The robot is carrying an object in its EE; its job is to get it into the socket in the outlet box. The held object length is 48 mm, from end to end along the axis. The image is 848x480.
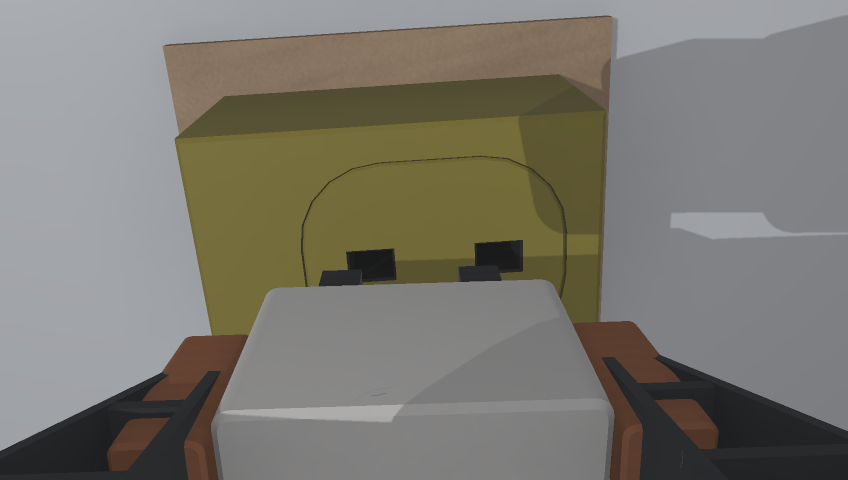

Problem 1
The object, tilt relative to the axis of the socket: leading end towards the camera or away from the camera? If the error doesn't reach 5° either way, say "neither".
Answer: neither

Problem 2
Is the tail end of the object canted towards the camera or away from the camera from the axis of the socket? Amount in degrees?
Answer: Towards, 2°

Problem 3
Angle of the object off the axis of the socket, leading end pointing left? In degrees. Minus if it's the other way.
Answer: 0

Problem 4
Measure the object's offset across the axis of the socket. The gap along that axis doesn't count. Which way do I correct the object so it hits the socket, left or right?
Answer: right

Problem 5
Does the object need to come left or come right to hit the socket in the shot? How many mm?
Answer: Right, 4.4 mm

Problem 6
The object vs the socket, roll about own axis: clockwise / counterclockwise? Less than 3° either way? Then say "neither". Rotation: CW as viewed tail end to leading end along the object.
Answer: neither

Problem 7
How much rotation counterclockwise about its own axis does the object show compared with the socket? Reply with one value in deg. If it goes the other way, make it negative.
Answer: -2
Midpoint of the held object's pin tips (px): (410, 278)
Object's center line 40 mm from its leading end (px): (413, 418)
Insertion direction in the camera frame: [-0.03, -0.38, 0.93]
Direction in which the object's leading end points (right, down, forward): [-0.02, -0.35, 0.94]
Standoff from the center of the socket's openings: 6.6 mm
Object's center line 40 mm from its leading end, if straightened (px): (417, 426)
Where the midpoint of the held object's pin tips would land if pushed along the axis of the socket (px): (409, 262)
